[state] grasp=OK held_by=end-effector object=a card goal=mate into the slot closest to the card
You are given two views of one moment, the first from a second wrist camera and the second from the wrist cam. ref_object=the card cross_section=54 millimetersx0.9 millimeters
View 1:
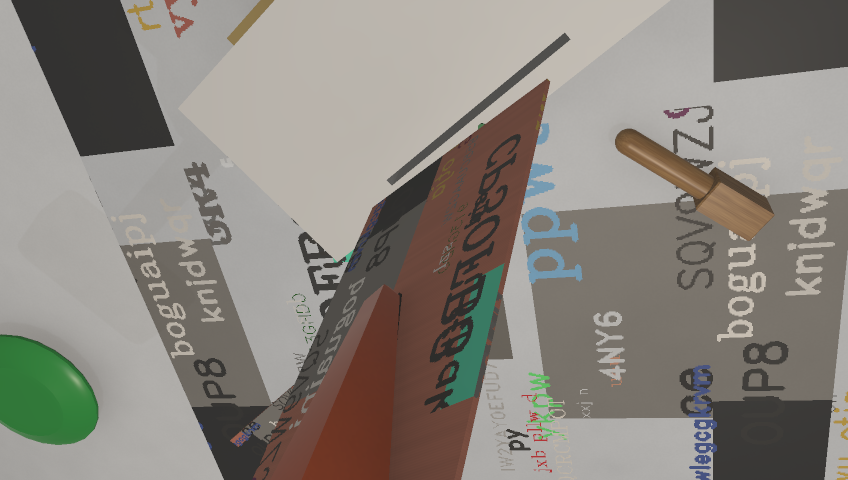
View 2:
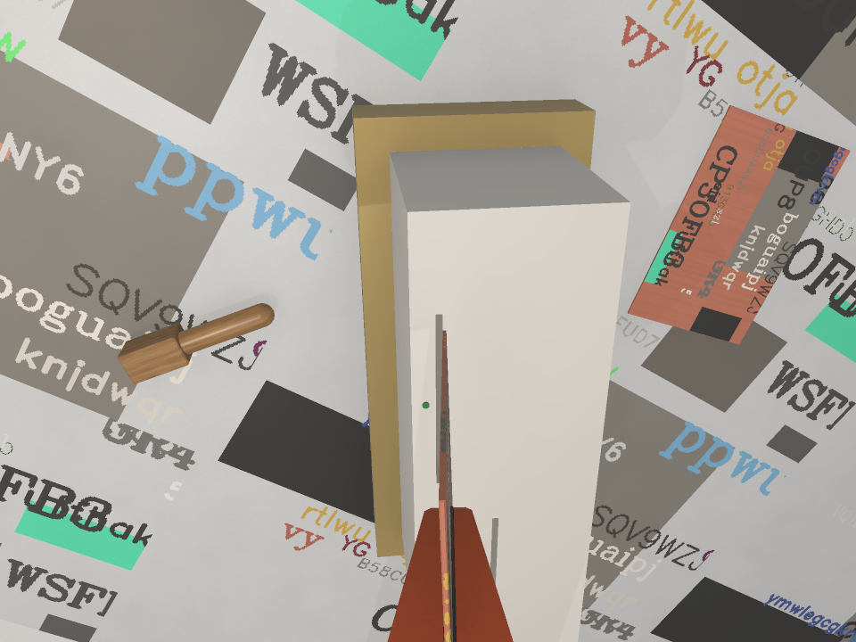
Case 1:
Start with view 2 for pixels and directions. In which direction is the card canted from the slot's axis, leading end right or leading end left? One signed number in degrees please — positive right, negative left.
5
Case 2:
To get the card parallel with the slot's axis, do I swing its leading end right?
no
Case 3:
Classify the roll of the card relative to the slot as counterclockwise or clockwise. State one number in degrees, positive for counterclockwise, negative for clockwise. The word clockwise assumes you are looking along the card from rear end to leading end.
1
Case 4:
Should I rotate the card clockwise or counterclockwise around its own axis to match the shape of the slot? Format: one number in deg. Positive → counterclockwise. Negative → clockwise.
-1
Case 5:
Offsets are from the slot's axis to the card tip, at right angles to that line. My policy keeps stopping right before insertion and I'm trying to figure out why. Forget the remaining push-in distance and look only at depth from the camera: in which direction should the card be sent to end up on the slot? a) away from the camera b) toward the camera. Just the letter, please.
a
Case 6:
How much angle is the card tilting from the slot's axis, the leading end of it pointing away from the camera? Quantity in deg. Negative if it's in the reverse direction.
13
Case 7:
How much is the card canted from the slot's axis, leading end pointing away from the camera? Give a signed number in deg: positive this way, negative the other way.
13
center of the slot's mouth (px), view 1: (471, 115)
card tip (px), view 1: (451, 150)
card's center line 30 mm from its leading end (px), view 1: (416, 250)
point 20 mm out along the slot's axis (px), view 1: (458, 149)
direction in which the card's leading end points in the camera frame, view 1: [0.24, -0.69, 0.69]
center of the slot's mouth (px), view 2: (439, 403)
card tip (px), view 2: (448, 432)
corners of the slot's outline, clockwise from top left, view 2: (435, 316), (442, 315), (442, 481), (436, 482)
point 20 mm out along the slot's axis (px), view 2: (449, 446)
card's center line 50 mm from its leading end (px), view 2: (448, 538)
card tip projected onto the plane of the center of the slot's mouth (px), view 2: (439, 396)
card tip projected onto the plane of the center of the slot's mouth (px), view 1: (463, 121)
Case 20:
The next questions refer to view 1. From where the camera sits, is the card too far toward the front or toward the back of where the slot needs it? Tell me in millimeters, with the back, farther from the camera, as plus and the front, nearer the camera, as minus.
+2.1 mm
